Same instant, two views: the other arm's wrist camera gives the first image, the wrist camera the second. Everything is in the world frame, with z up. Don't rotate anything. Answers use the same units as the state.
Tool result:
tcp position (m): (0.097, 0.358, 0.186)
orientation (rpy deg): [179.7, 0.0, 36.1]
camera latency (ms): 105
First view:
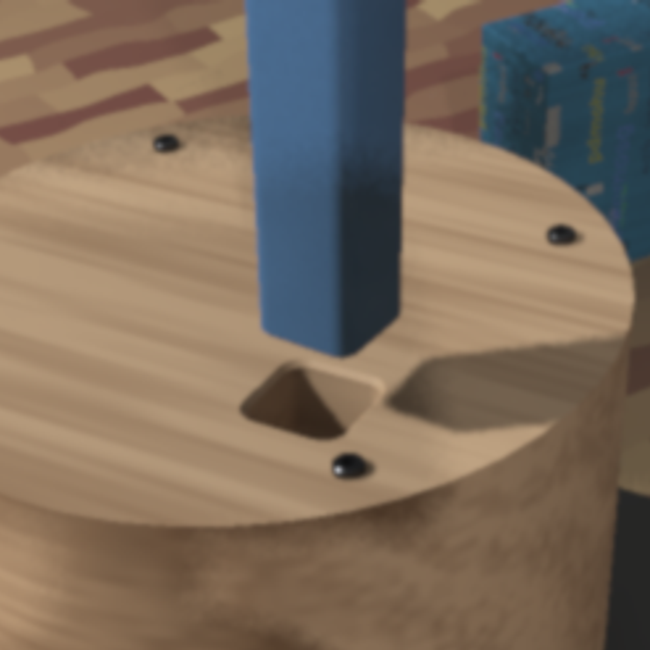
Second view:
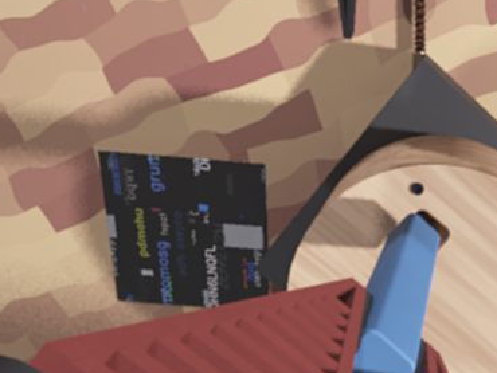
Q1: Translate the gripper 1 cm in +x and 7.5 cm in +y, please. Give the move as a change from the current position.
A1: (0.010, 0.075, 0.000)

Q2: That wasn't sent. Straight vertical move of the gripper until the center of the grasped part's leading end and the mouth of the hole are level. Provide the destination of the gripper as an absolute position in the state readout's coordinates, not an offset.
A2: (0.097, 0.358, 0.174)

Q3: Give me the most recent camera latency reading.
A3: 105 ms
